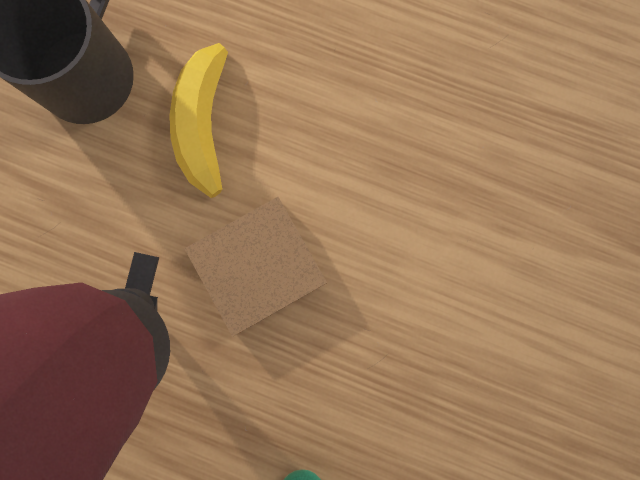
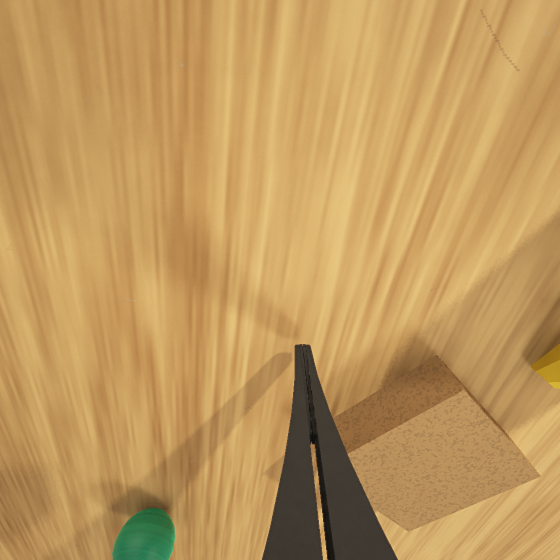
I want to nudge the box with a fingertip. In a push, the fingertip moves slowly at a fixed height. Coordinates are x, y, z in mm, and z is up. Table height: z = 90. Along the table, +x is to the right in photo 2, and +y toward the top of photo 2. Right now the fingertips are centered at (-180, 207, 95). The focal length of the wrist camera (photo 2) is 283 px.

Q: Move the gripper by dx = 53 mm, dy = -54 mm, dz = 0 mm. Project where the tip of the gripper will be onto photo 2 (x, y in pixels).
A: (397, 427)

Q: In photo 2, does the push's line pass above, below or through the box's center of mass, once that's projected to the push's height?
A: Through it

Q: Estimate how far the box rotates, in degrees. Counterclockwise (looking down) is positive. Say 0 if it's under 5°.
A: 0

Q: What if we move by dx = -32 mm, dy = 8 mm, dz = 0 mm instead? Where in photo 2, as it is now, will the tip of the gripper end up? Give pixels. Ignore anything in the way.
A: (228, 334)

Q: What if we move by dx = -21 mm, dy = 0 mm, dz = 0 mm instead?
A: (256, 349)

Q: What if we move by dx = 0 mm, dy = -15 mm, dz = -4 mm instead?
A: (300, 367)

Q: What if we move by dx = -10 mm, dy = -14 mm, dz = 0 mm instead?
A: (280, 371)
